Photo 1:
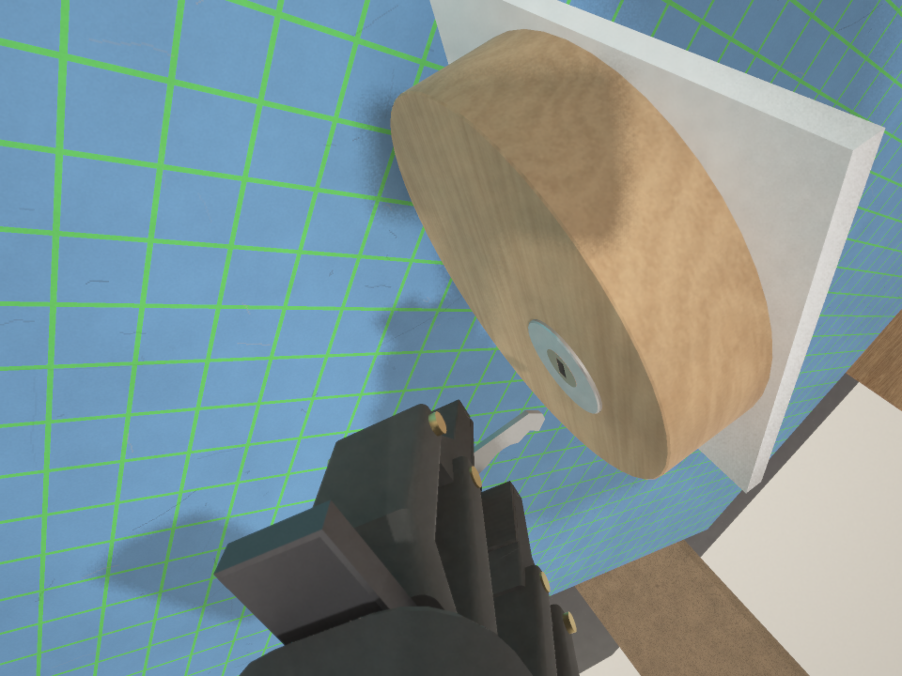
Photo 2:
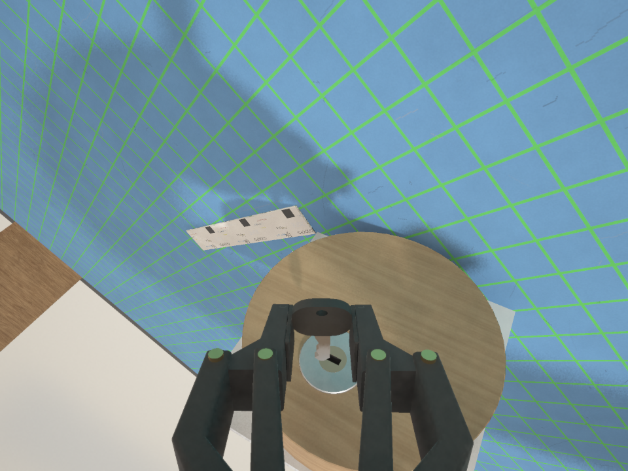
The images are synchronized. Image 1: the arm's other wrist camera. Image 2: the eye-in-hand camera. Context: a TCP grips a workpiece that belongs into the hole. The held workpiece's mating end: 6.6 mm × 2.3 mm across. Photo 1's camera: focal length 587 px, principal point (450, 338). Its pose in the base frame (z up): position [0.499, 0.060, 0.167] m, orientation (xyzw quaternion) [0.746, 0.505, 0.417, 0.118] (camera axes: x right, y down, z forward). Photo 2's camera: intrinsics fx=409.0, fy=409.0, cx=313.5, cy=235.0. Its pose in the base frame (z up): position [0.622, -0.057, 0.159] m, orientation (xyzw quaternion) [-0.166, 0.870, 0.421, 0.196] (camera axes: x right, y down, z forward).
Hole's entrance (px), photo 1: (561, 368)
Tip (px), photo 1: (541, 414)
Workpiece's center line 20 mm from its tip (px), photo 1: (480, 458)
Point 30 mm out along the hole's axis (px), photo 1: (471, 432)
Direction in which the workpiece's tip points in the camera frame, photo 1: [0.82, -0.56, 0.13]
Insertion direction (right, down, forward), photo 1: [0.82, -0.56, 0.13]
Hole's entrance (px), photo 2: (332, 359)
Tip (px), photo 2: (321, 358)
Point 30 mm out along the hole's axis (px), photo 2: (334, 326)
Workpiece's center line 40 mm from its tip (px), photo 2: (321, 308)
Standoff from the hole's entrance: 0.0122 m
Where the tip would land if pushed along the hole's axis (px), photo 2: (321, 369)
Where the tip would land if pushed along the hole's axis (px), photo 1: (578, 388)
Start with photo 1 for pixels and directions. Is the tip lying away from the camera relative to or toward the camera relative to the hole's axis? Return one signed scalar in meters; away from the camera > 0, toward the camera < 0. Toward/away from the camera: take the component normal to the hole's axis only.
-0.0015
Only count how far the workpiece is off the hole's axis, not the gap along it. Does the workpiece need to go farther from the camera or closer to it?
Farther from the camera, by 1.5 mm.
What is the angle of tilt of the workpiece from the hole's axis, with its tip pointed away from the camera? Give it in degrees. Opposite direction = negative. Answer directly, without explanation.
0
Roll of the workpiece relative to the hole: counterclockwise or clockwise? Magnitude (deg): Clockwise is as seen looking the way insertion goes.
Counterclockwise, 28°
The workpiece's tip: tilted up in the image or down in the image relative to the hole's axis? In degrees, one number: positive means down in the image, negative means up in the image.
0
